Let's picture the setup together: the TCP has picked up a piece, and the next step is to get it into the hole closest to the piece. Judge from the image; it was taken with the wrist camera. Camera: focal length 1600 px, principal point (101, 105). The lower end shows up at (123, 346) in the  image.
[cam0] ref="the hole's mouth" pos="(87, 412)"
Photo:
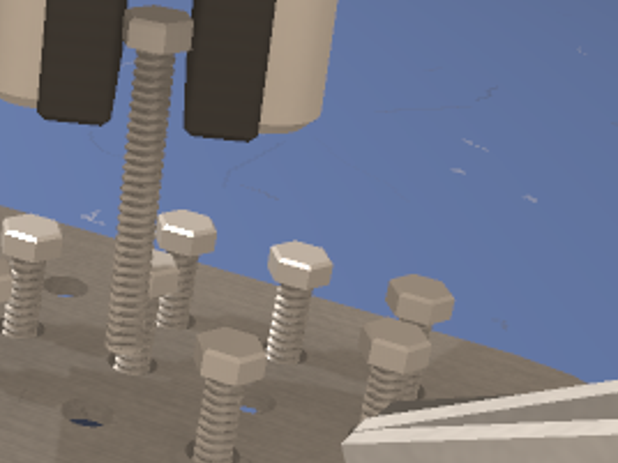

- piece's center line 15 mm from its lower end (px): (143, 160)
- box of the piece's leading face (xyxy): [104, 337, 142, 356]
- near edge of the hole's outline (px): (85, 426)
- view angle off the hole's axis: 60 deg
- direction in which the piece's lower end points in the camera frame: [-0.09, 0.94, 0.32]
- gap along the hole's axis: 6 mm
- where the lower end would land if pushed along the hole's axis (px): (113, 414)
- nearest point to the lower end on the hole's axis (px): (97, 344)
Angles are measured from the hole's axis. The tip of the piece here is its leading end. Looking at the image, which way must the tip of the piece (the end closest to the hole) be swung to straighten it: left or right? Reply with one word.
left
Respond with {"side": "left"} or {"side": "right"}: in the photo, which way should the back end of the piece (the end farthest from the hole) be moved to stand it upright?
{"side": "right"}
